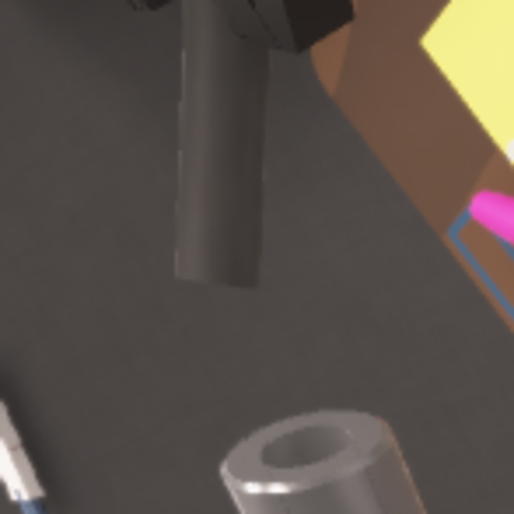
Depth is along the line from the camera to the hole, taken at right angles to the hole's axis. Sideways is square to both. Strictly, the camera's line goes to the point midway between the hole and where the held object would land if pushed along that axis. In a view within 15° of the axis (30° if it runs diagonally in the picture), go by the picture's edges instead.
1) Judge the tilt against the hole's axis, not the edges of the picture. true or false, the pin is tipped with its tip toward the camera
true
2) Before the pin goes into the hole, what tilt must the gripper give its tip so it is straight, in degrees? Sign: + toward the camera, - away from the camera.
-17°
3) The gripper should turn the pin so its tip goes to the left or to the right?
So the tip goes to the right.
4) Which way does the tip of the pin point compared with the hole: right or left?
Left
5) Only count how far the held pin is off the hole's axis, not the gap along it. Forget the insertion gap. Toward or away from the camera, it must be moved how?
Toward the camera
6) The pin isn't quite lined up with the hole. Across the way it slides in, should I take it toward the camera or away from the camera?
toward
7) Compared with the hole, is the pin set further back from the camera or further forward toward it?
Further back
